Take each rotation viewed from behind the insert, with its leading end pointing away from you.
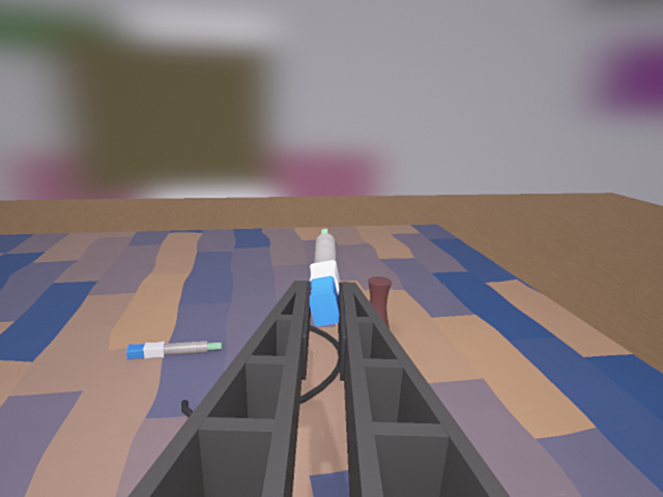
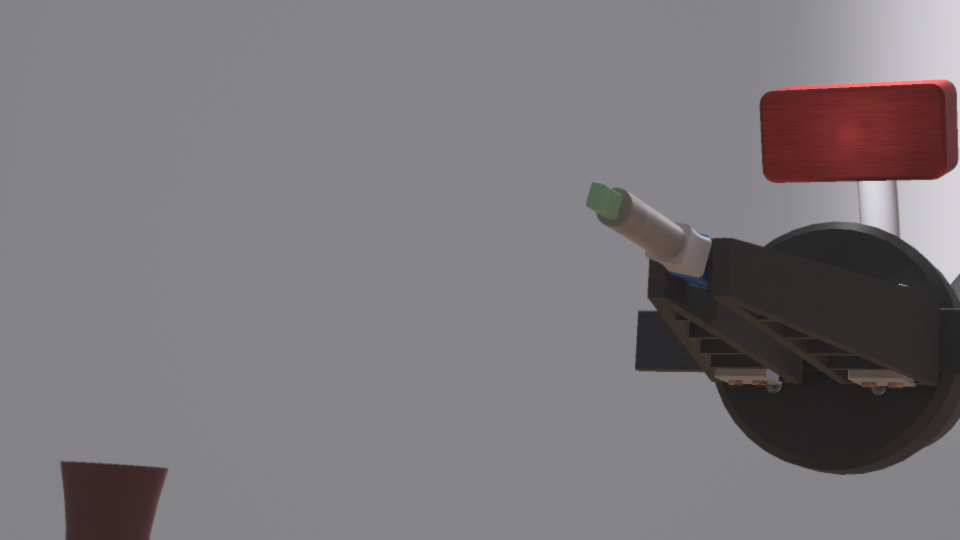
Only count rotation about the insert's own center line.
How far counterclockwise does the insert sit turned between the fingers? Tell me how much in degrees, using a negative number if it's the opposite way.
13
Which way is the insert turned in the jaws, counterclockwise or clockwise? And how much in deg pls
Counterclockwise, 13°
